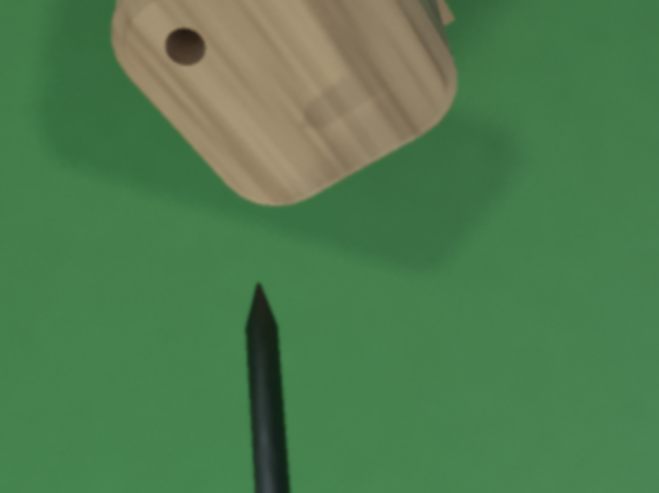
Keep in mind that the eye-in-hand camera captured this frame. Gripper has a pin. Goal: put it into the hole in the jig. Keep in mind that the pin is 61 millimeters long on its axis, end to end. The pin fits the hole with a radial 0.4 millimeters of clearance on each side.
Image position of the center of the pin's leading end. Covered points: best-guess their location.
[258, 283]
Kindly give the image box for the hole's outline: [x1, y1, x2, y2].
[164, 27, 205, 65]
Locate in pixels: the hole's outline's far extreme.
[185, 65]
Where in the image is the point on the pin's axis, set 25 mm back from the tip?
[272, 487]
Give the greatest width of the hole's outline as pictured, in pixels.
42 px
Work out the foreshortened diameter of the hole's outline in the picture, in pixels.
37 px
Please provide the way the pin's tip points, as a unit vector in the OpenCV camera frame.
[-0.07, -0.91, 0.41]
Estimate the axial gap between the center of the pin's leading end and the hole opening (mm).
17 mm
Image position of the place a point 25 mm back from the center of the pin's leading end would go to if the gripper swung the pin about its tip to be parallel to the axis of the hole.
[259, 457]
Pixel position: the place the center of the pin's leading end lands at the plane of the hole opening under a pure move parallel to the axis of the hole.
[258, 194]
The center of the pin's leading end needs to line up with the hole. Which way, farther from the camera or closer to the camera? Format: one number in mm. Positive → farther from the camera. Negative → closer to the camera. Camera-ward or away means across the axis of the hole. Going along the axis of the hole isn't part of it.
-20
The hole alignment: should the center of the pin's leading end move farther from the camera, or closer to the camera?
Closer
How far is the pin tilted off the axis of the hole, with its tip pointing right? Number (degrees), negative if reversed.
-4
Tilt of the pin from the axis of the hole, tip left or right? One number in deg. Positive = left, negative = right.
+4
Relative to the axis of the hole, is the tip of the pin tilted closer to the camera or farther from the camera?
Closer
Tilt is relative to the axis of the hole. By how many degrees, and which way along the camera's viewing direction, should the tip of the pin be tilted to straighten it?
16° away from the camera
